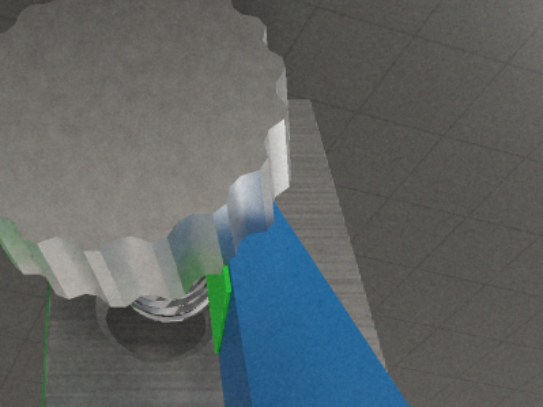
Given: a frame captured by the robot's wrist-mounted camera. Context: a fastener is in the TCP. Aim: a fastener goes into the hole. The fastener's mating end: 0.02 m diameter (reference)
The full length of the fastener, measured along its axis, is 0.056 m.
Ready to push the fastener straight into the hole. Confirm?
No. Tilt the fastener's back end 11° right and 11° away from the camera, pivoting on its tip. Move the fastener 2.0 mm left and 2.7 mm away from the camera. Then push it straight in.
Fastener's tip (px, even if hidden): (170, 276)
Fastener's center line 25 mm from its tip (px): (148, 210)
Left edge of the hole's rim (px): (105, 301)
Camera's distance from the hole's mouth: 17.6 cm
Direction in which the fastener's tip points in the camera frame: [0.22, 0.59, 0.78]

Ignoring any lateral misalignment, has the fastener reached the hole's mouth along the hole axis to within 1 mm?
No
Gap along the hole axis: 14.7 mm
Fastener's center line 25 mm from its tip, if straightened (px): (179, 188)
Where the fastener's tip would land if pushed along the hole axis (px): (165, 319)
